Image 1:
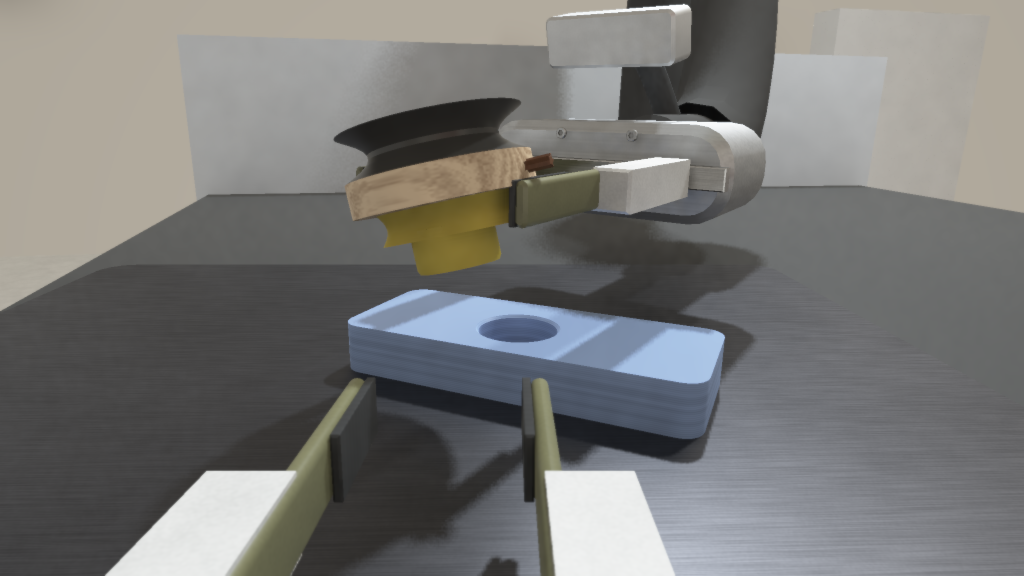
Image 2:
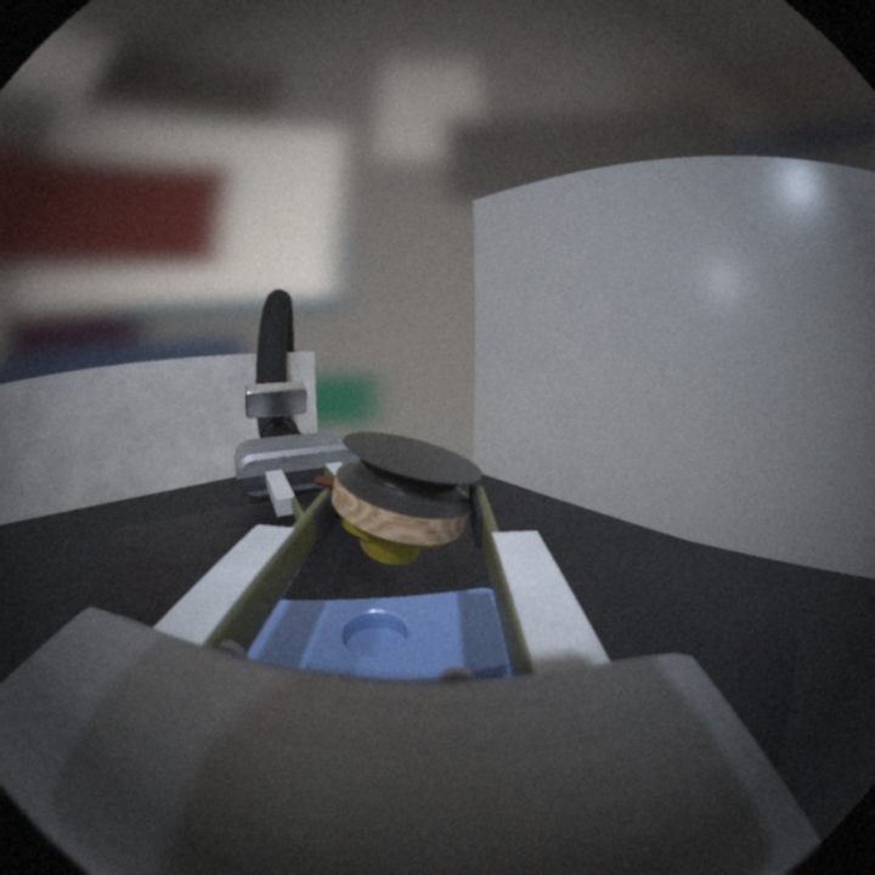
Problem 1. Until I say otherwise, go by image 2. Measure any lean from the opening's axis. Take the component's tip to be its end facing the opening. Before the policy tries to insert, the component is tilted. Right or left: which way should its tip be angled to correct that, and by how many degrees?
Right, 14.9 degrees

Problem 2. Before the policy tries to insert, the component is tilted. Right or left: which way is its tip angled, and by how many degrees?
Left, 14.9 degrees

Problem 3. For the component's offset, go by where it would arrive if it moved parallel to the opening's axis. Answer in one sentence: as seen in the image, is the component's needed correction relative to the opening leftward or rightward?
Its needed correction is leftward.

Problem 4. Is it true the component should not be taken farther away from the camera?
Yes

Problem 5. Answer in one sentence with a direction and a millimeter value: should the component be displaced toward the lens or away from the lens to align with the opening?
It should be displaced 24.9 mm toward the lens.

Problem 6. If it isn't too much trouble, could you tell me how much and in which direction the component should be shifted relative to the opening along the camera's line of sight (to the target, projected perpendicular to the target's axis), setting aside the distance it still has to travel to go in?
24.9 mm toward the camera
